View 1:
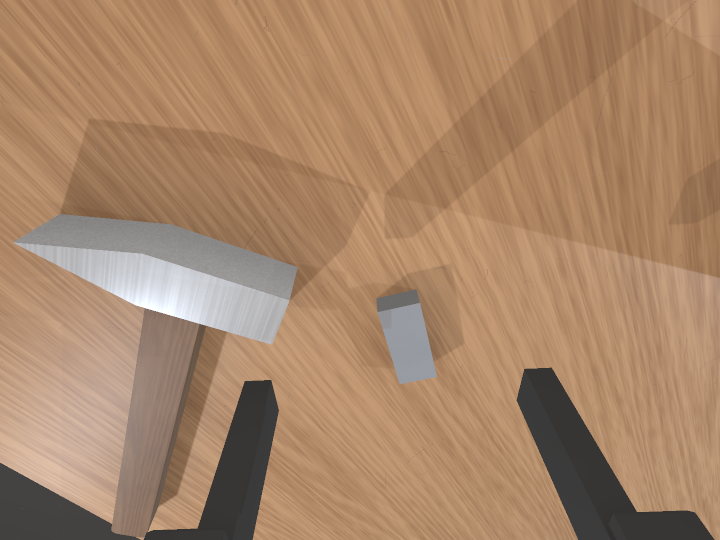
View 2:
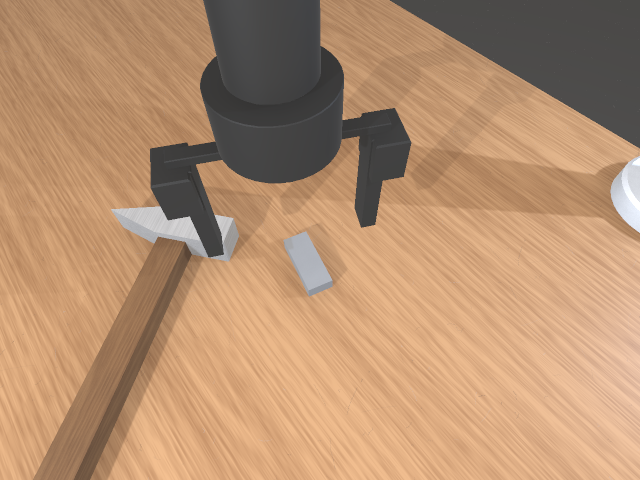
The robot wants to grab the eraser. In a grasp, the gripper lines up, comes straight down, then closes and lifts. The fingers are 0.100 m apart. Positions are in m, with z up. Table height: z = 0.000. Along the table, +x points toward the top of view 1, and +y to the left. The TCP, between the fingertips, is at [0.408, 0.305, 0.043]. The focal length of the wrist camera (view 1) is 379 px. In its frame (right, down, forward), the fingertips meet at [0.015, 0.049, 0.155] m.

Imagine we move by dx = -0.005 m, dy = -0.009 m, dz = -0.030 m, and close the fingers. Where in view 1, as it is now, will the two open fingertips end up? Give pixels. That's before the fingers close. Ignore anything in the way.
[306, 351] and [513, 342]

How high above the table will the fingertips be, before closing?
0.013 m

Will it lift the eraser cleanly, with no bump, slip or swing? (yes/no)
no
